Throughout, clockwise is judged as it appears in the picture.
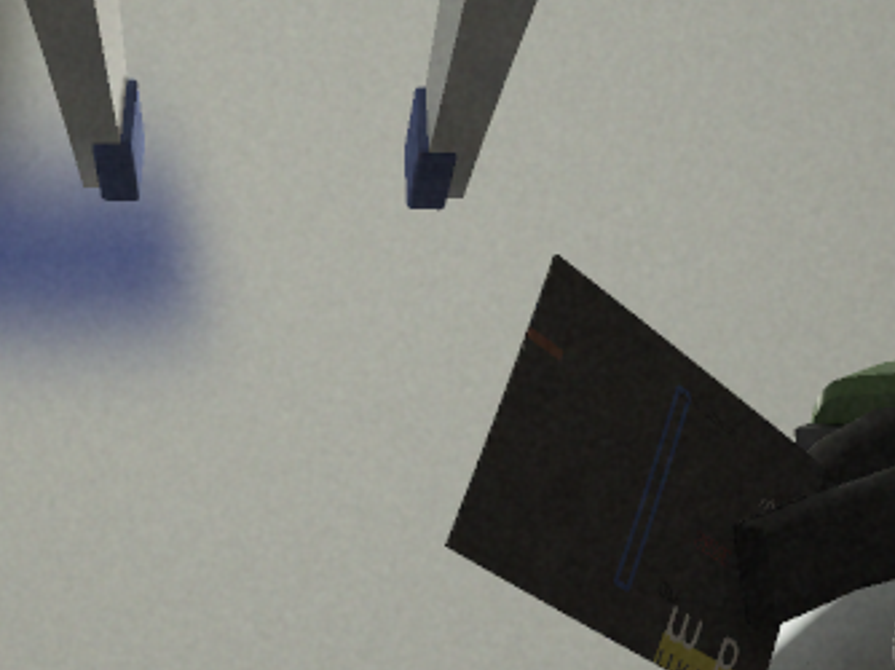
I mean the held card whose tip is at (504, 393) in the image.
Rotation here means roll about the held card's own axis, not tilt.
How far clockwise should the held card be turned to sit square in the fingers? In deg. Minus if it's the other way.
6
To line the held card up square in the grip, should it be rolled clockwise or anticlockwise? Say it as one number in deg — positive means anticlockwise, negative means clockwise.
-6
